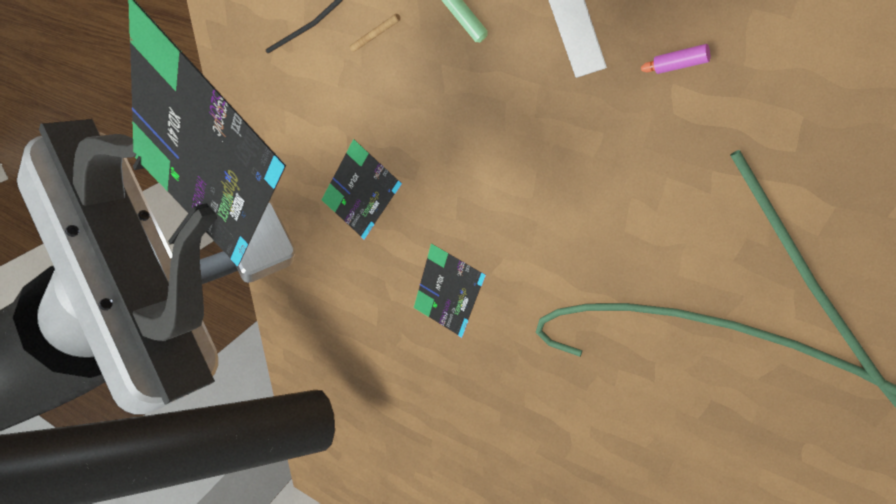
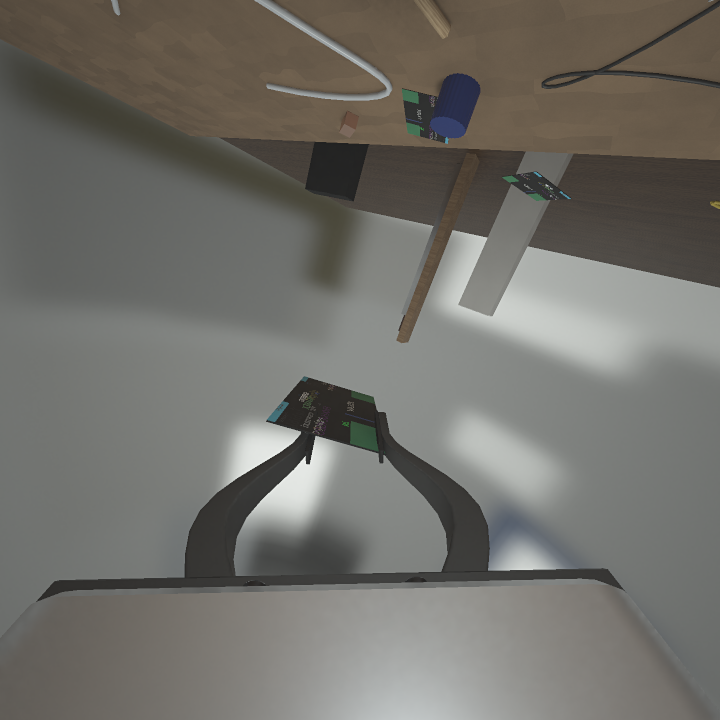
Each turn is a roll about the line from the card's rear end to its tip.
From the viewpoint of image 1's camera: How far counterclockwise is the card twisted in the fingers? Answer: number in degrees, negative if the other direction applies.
17.5
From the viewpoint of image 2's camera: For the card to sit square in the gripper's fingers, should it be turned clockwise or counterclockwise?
counterclockwise
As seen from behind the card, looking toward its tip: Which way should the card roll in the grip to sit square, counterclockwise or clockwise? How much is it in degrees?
counterclockwise, 17.5°
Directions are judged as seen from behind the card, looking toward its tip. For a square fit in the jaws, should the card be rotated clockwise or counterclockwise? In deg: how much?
counterclockwise, 17.5°
